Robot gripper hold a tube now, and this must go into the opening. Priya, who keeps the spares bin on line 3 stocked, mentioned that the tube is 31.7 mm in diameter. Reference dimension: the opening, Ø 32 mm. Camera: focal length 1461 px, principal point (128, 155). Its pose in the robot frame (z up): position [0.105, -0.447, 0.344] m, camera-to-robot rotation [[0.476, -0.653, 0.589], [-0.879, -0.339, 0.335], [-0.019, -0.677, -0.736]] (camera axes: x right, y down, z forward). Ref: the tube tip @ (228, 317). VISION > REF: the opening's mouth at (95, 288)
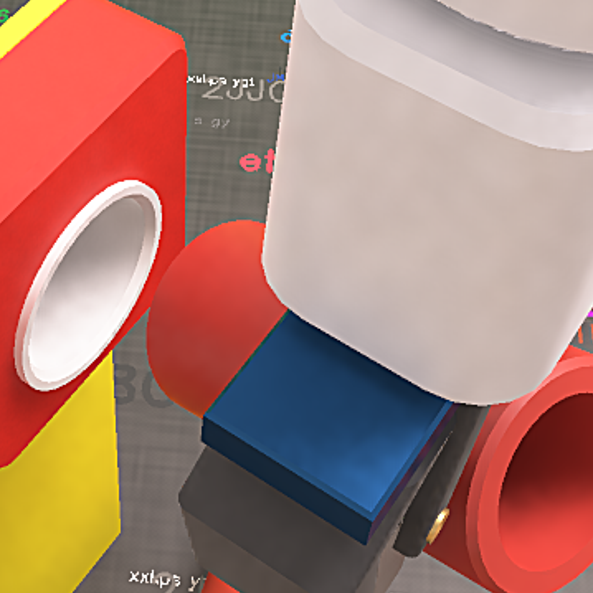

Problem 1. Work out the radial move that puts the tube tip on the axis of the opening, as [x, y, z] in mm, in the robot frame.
[-5.3, 0.7, -3.9]
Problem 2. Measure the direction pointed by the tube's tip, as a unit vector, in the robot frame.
[0.35, 0.83, -0.43]
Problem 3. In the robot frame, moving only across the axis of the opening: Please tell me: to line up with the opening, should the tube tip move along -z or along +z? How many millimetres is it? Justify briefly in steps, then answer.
Move down in the image ≈ 6.6 mm, along [-0.85, 0.11, -0.52]
Move farther from the camera ≈ 0.5 mm, along [0.52, -0.07, -0.85]
z: 6.6 × -0.52 + 0.5 × -0.85 = -3.9 mm
=> -z, 3.9 mm
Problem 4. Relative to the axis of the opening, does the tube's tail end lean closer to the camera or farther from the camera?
Closer
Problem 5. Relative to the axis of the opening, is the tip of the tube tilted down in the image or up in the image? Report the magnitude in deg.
Down, 2°
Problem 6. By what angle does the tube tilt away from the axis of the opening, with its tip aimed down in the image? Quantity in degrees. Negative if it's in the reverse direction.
2
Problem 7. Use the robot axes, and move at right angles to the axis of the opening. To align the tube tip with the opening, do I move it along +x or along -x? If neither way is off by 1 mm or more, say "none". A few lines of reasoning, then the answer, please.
Move down in the image ≈ 6.6 mm, along [-0.85, 0.11, -0.52]
Move farther from the camera ≈ 0.5 mm, along [0.52, -0.07, -0.85]
x: 6.6 × -0.85 + 0.5 × 0.52 = -5.4 mm
=> -x
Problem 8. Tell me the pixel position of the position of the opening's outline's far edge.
(126, 305)
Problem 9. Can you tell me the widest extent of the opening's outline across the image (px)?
194 px
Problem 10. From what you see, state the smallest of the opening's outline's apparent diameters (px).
75 px
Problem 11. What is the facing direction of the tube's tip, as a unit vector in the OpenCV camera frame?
[-0.56, -0.21, 0.80]
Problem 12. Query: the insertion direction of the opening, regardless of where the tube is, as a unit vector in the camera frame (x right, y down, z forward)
[-0.81, -0.42, 0.41]
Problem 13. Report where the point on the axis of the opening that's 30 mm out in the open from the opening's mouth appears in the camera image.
(248, 377)
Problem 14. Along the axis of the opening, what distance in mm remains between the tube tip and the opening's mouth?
22.6 mm
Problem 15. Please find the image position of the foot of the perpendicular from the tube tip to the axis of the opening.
(208, 354)
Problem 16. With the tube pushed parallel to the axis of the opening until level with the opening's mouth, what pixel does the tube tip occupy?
(113, 253)
